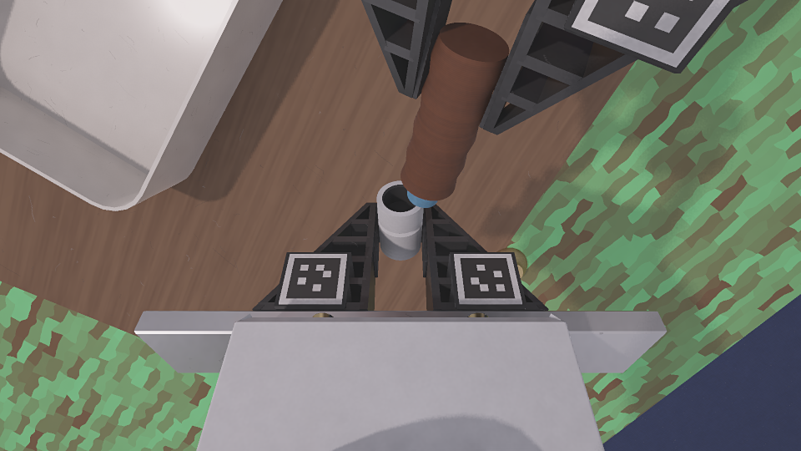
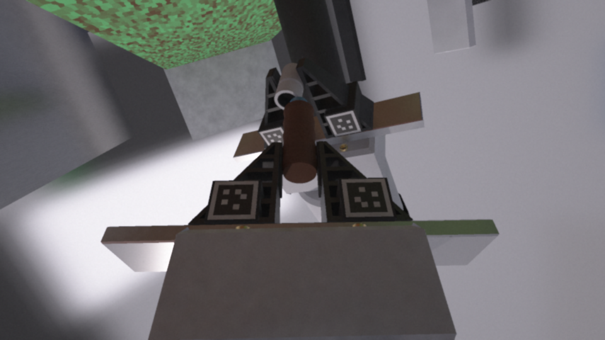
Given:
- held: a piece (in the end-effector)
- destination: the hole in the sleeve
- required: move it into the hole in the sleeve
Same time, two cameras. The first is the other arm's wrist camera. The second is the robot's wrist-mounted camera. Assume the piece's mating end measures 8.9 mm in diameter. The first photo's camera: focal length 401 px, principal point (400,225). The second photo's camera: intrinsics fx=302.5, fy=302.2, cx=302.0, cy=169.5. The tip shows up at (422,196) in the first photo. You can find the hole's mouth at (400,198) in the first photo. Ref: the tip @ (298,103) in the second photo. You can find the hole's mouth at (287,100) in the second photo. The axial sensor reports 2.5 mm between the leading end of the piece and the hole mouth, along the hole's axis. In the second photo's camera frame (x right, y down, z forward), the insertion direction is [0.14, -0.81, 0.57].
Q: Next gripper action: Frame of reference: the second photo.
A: Swing the piece's back end 8 degrees to the left and 6 degrees away from the viewer, pivoting on its tip. Move the piece 6 mm to the left and 2 mm away from the viewer. Then guide it straight in.
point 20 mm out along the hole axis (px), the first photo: (400,144)
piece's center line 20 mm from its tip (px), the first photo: (440,141)
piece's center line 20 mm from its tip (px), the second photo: (299,130)
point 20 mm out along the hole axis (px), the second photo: (280,129)
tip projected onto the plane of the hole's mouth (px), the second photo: (299,100)
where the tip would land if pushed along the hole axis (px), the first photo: (422,201)
